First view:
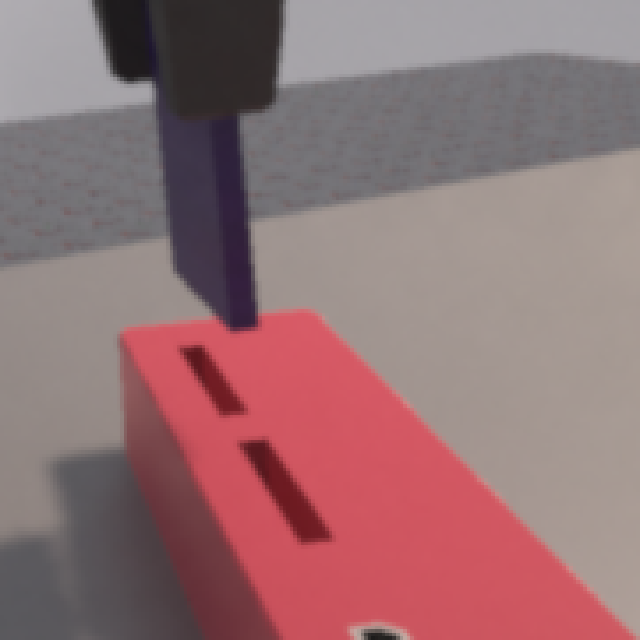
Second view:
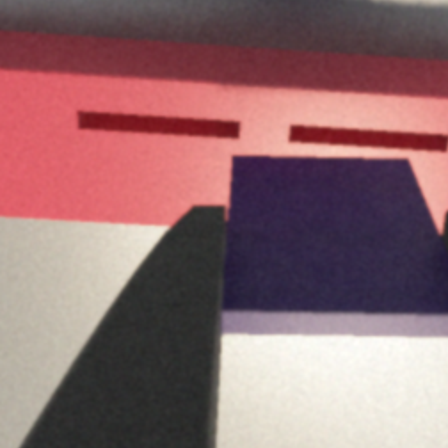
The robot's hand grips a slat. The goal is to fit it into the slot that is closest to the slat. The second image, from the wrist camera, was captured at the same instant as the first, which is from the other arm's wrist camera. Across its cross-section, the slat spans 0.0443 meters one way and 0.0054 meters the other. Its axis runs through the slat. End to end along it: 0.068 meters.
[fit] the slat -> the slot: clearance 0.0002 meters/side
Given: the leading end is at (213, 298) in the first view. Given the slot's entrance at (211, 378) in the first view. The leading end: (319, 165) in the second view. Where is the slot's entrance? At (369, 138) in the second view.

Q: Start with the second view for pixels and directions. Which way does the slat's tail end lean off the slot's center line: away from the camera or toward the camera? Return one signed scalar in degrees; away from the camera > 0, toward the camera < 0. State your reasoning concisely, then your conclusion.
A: Leading end at (319, 165)
50 mm back along its center line: (337, 270)
If it were straight, that would be at (335, 283)
The difference has a component of 12.0 px toward the camera
At about 4.11 px/mm, that's 12.0 / 4.11 = 2.9 mm
Its tail end leans asin(2.9 / 50) = 3° that way, so its leading end points away from the camera
Answer: -3
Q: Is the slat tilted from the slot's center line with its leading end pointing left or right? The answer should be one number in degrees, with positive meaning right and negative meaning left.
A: -1
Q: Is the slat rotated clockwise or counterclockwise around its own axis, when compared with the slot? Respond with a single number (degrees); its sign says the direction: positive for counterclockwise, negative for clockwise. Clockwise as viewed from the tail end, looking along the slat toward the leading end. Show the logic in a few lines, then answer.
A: Across its leading end, its midline runs from (231, 163) to (407, 167)
Matched to the slot, that would run from (231, 159) to (407, 171)
So it's rolled about 3° counterclockwise
Answer: 3
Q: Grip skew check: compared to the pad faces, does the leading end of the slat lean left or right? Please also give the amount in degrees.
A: 0°
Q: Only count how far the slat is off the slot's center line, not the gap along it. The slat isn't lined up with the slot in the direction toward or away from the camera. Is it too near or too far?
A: Too near
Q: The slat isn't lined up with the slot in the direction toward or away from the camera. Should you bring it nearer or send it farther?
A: Farther
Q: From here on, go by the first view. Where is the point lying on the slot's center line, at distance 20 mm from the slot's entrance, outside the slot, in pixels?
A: (207, 284)
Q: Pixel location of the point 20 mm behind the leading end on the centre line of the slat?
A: (203, 197)
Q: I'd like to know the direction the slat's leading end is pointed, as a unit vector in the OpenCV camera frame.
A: [0.09, 0.96, 0.26]
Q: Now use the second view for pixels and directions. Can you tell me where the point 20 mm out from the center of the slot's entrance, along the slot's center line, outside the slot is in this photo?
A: (378, 173)
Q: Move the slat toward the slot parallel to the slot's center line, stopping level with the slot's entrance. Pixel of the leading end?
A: (314, 128)
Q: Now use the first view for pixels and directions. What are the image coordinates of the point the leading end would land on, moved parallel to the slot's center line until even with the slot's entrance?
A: (218, 404)
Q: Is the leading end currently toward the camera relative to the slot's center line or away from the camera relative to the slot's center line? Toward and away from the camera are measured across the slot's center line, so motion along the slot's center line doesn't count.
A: Toward
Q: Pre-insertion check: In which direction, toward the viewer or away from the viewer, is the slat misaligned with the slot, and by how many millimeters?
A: Toward the viewer, 15.4 mm
